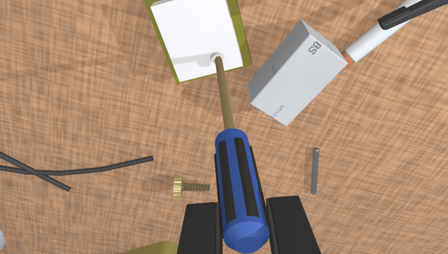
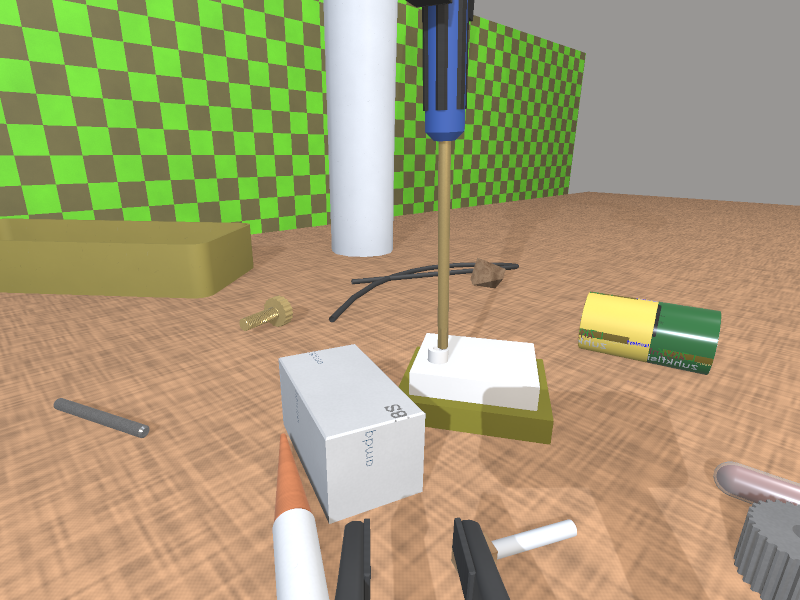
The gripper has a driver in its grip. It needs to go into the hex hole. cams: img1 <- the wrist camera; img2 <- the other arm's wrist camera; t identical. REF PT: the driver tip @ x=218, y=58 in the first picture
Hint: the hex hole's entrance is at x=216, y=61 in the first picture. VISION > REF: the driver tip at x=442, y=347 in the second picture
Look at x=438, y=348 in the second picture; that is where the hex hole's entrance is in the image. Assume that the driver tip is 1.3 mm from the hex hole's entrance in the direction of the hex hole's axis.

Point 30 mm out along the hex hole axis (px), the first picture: x=215, y=83
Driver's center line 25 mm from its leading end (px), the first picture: x=221, y=76
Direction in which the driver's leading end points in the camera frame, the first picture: [-0.08, -0.56, 0.83]
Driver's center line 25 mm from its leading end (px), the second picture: x=443, y=293
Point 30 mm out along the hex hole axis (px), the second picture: x=441, y=281
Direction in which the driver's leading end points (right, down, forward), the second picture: [0.04, 0.92, 0.39]
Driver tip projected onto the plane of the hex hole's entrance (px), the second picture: x=442, y=350
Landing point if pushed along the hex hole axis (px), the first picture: x=218, y=58
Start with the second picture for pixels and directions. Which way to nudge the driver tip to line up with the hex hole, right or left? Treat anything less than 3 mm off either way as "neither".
neither
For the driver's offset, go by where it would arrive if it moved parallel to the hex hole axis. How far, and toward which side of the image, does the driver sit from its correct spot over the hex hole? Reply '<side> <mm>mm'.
right 2mm
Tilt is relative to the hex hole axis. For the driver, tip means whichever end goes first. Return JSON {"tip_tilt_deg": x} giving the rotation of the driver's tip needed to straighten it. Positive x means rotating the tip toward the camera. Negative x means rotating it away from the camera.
{"tip_tilt_deg": 5}
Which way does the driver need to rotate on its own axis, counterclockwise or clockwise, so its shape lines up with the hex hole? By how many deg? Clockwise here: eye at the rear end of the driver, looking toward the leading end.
Hard to tell from this view: somewhere between 6° clockwise and 27° counterclockwise. A closer look or another angle would help.
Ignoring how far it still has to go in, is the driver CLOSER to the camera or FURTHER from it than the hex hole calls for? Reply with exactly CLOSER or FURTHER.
CLOSER
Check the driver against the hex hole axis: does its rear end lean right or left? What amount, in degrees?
2° left
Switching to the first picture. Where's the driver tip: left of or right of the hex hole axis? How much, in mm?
1 mm right
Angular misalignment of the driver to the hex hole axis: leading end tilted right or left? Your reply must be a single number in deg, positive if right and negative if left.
-5
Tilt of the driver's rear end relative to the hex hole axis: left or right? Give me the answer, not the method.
Right
